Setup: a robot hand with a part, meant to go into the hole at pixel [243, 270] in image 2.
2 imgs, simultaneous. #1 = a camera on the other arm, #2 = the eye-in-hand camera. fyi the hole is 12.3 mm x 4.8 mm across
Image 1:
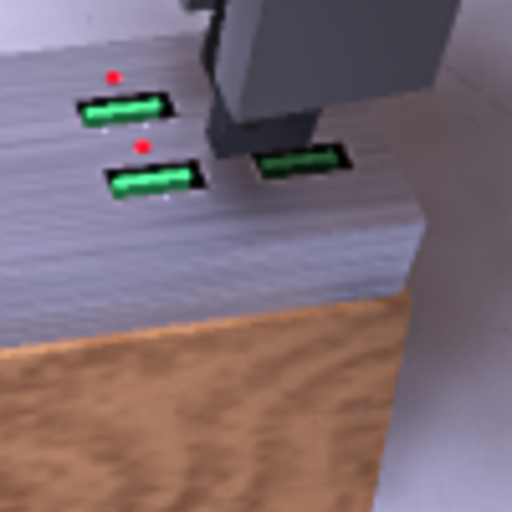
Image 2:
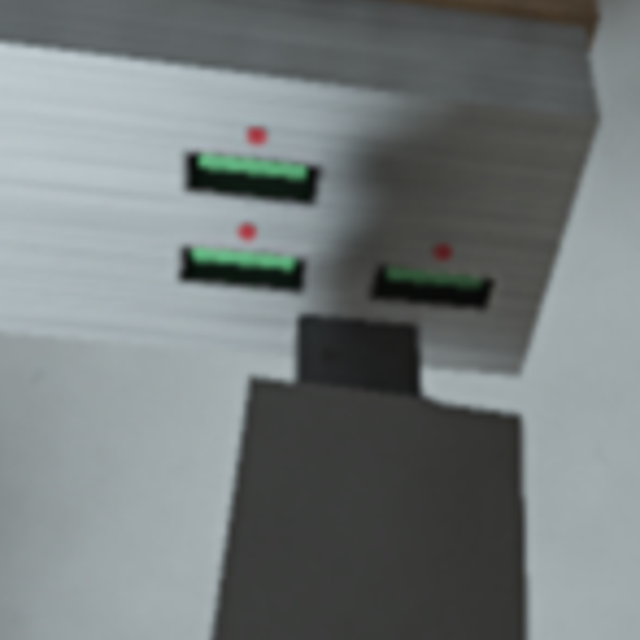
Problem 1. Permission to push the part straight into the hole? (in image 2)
Not yet. Shift the part 11.2 mm left and 2.1 mm to the near side. Then guide it straight in.
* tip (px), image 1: x=256, y=140
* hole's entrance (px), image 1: x=155, y=179
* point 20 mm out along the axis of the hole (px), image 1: x=186, y=65
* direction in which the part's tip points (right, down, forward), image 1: [-0.09, 0.69, 0.72]
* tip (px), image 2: x=356, y=332
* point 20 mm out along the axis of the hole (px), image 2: x=236, y=422
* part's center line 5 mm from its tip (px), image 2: x=357, y=369
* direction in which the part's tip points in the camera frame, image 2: [-0.08, -0.79, 0.61]
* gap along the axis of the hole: 6.2 mm
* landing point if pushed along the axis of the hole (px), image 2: x=355, y=288
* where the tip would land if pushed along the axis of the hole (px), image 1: x=246, y=175
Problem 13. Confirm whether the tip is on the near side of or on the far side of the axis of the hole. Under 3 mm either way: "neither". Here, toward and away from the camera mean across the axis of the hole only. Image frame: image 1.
far side
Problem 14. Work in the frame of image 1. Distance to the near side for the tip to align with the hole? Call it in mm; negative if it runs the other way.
+4.8
